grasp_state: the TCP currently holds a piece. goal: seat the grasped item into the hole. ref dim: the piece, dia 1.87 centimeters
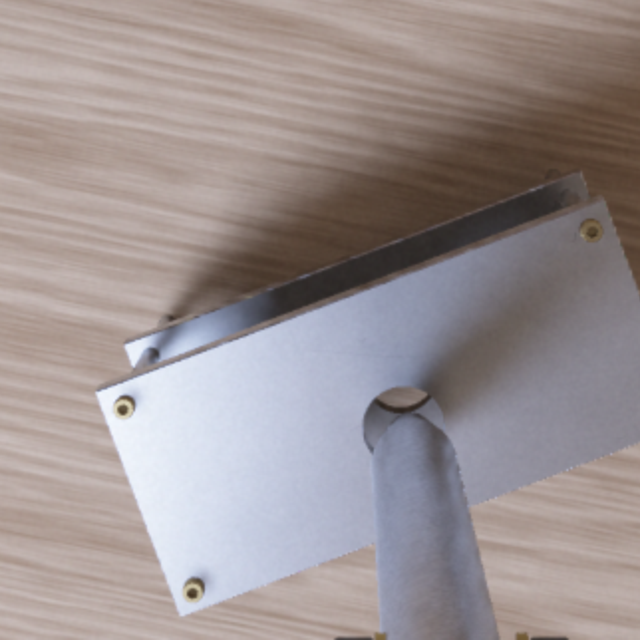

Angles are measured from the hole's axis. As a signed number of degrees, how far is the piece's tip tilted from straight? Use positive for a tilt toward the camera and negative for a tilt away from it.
-3°

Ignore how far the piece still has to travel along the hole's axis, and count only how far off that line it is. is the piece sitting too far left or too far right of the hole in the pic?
too far right

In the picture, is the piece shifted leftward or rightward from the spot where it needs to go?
It's shifted rightward.

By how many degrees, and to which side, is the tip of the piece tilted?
3° to the left

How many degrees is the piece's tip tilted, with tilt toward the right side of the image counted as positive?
-3°
